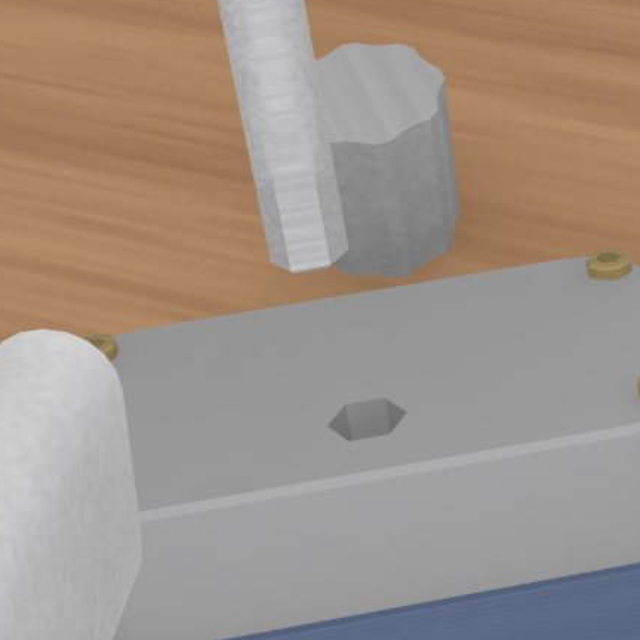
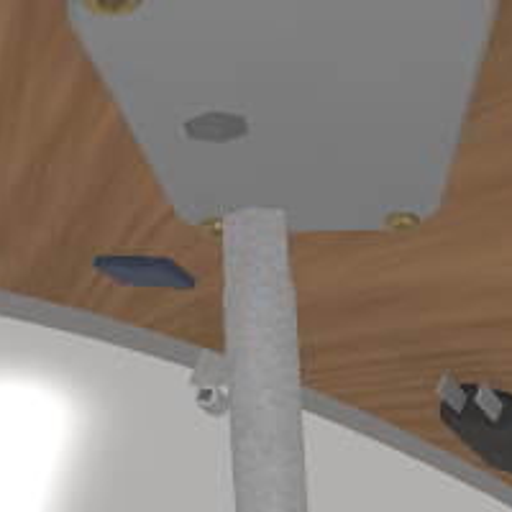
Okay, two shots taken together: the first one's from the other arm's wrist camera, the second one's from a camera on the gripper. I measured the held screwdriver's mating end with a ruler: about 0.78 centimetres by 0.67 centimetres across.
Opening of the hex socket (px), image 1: (367, 419)
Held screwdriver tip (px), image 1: (310, 259)
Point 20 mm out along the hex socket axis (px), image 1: (334, 241)
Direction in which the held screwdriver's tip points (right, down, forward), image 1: [0.12, 0.90, 0.41]
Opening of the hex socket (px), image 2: (216, 127)
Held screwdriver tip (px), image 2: (255, 216)
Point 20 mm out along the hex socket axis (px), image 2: (211, 257)
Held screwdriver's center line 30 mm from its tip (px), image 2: (268, 453)
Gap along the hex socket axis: 16.1 mm
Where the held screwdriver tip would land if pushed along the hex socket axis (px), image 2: (258, 112)
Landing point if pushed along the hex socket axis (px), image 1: (337, 397)
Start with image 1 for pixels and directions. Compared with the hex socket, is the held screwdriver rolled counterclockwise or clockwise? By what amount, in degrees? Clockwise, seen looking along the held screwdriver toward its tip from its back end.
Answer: Counterclockwise, 1°
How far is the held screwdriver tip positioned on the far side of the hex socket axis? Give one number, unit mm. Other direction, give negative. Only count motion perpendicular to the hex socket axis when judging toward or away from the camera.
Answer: 5.4
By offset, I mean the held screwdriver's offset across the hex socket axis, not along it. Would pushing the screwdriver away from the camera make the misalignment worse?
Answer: Yes
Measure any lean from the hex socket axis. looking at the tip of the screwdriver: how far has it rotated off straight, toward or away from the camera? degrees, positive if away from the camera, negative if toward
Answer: -3°
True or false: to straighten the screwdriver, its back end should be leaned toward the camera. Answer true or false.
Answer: true
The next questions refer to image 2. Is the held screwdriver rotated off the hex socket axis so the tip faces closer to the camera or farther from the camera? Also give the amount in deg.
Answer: Farther, 1°
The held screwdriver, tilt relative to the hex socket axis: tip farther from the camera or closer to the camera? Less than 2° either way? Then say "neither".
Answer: neither
